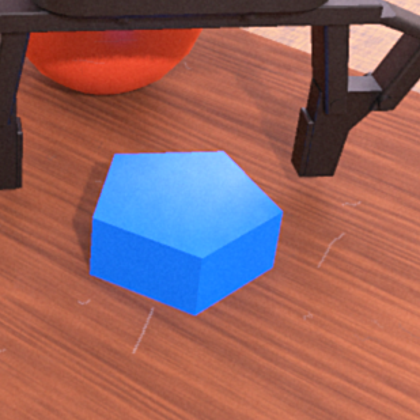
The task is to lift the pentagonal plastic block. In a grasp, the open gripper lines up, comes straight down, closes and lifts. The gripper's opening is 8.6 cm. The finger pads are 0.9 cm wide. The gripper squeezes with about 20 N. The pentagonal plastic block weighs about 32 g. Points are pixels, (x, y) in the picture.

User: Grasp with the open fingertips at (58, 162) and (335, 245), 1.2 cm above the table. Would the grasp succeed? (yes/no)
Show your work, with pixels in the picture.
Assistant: Way in: clear.
The fingers overlap it by 0.8 cm from their tips.
Width at the pads: 5.2 cm
Once gripped, the pads press on it head-on.
Weight: about 32 g
Center of mass: (179, 224), 0.9 cm horizontally from the middle of where it's gripped
The pads can hold that.
Answer: yes
